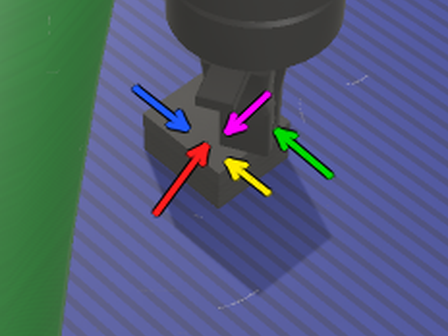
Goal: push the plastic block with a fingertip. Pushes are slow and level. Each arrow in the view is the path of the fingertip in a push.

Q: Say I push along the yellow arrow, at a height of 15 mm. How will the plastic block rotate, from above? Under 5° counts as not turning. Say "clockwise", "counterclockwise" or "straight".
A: clockwise

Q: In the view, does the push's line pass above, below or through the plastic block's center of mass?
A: Below it

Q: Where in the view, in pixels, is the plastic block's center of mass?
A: (216, 135)

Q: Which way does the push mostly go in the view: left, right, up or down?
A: left

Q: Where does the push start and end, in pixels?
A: From (267, 192) to (228, 161)
